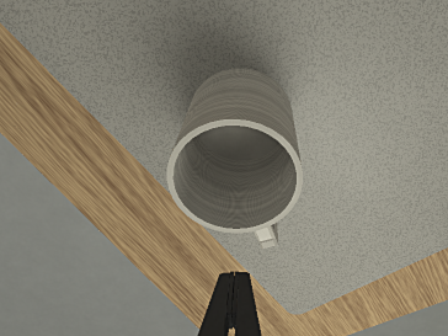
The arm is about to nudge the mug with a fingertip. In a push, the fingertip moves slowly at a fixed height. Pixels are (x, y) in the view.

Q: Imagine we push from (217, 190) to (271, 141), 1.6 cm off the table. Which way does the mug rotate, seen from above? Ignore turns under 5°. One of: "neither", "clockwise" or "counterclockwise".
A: counterclockwise
